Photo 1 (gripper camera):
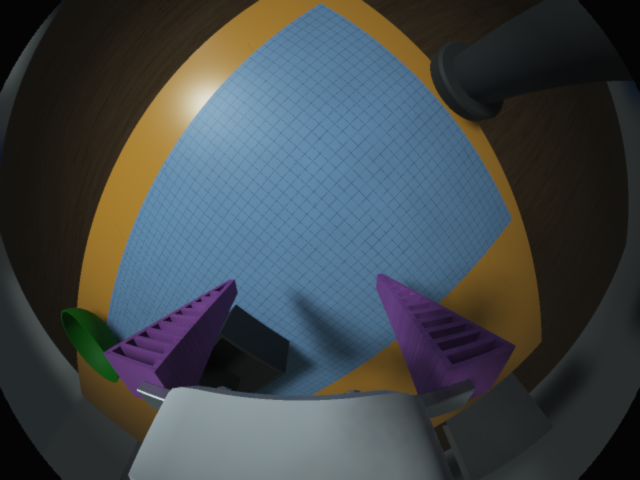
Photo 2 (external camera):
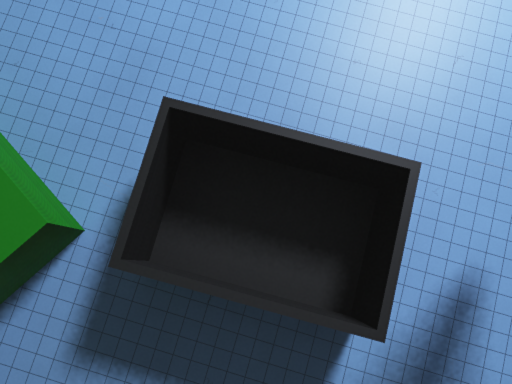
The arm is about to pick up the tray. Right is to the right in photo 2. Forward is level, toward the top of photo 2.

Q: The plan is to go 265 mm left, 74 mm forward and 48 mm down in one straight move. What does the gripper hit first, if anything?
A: The tray
